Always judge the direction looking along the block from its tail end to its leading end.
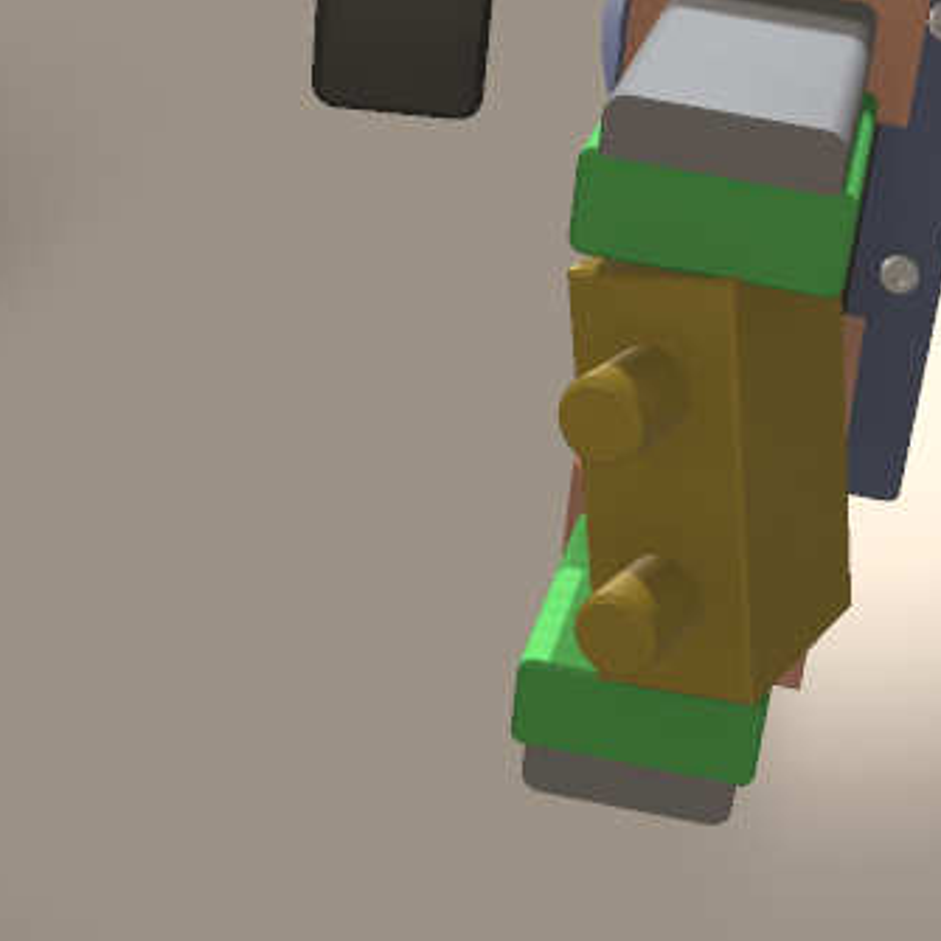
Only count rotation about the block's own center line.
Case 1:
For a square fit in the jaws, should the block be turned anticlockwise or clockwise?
Anticlockwise
